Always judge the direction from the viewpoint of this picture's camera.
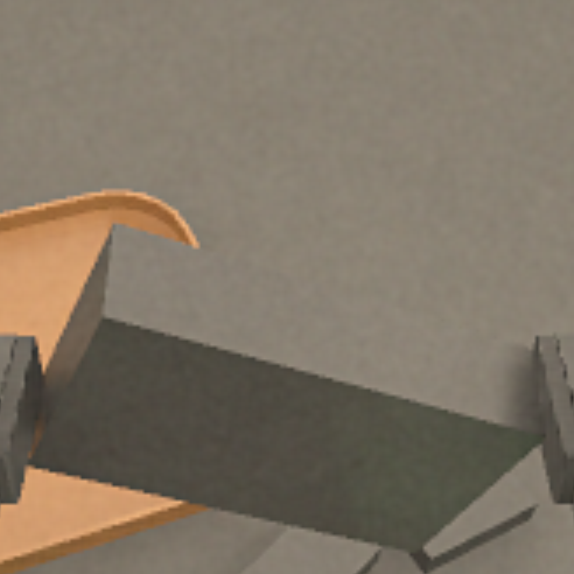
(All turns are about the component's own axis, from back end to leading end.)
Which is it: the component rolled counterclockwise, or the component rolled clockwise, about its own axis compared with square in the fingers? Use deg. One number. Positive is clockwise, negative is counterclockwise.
24
